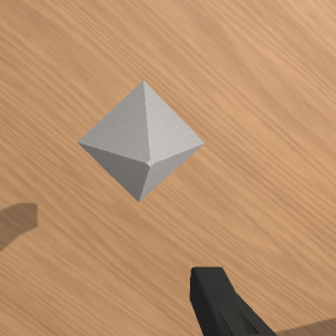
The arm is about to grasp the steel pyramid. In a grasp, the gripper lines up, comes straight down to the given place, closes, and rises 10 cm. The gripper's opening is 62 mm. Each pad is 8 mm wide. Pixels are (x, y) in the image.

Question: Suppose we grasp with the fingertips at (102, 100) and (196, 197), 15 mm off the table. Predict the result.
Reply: It slips out of the fingers as they lift.
